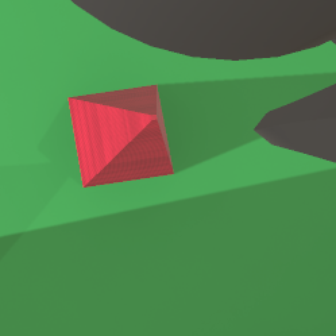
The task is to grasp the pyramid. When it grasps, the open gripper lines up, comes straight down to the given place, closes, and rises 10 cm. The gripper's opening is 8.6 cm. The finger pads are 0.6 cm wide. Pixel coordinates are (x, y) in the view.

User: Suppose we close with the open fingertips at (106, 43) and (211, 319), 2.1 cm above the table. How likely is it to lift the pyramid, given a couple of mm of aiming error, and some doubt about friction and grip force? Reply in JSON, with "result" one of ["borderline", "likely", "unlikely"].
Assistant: {"result": "likely"}
